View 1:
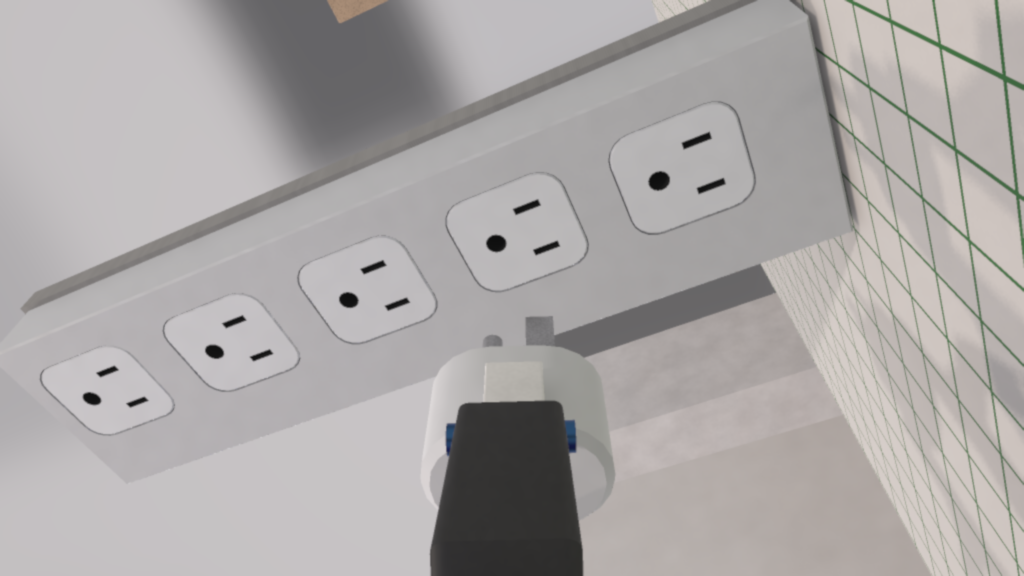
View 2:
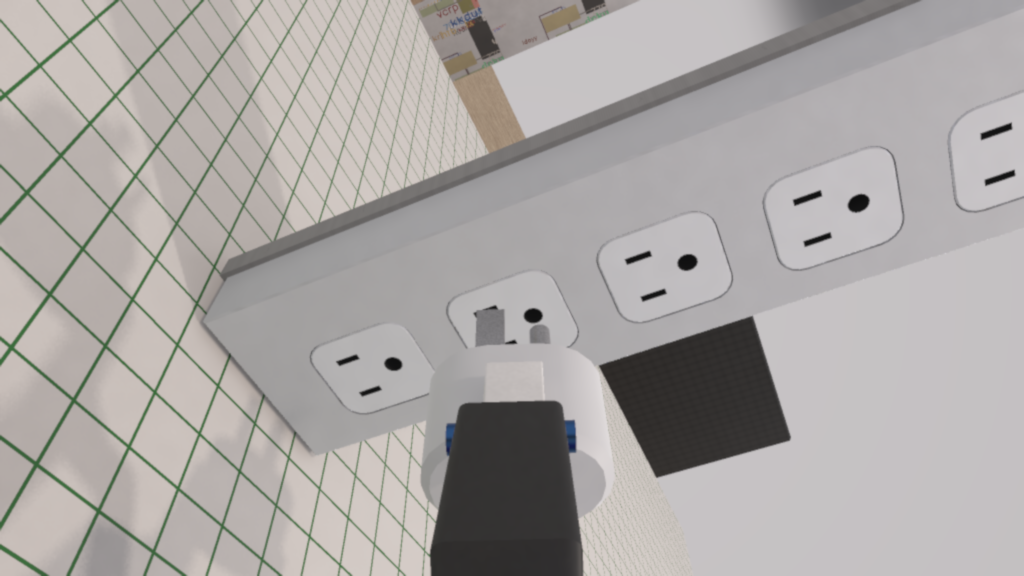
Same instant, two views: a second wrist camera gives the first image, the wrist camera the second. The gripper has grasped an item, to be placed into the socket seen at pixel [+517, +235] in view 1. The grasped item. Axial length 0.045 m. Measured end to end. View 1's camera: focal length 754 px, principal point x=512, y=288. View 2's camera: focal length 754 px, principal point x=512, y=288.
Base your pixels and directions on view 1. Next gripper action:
Turn the item 22° counterclockwise, as seen from its tail end. Move the item 0.001 m right and 0.015 m closer to the camera. Then push it straight in.

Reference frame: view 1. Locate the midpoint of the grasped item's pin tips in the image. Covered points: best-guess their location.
x=517, y=341

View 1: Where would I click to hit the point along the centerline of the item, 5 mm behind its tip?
x=517, y=354

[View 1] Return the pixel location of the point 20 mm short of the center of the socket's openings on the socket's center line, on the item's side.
x=519, y=280

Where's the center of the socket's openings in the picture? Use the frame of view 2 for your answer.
x=513, y=322

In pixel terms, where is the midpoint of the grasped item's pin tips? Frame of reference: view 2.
x=514, y=331

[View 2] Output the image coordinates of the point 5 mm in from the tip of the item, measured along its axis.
x=514, y=345

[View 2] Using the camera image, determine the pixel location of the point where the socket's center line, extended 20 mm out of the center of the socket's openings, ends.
x=512, y=371

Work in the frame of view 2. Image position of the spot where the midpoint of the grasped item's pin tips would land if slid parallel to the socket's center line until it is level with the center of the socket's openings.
x=514, y=276

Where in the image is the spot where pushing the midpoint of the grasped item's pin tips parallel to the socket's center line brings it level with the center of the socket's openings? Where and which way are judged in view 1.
x=516, y=285
